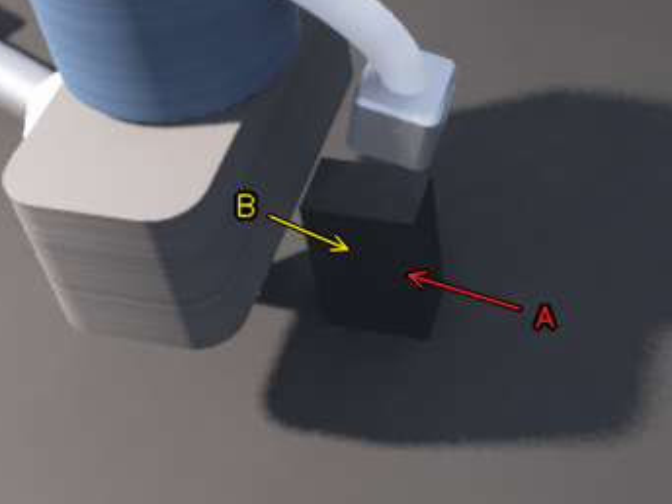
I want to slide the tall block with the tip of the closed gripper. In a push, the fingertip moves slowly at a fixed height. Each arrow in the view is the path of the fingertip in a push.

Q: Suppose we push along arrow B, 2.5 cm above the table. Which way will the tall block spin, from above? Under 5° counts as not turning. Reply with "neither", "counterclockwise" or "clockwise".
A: neither
